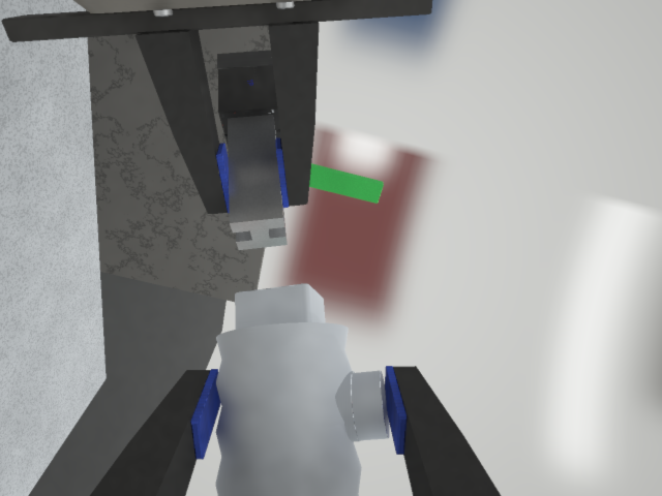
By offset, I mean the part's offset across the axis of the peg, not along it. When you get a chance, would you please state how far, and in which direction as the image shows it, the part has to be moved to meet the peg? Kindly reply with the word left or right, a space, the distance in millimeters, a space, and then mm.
left 5.9 mm

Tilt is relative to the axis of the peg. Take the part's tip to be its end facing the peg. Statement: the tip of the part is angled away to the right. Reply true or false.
true

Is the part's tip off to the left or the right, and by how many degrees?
The right, 2°

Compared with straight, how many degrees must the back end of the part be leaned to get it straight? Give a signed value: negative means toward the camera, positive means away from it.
-11°

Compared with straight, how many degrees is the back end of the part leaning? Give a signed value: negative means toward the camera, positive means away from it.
+11°

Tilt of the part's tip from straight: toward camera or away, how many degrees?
Toward, 11°
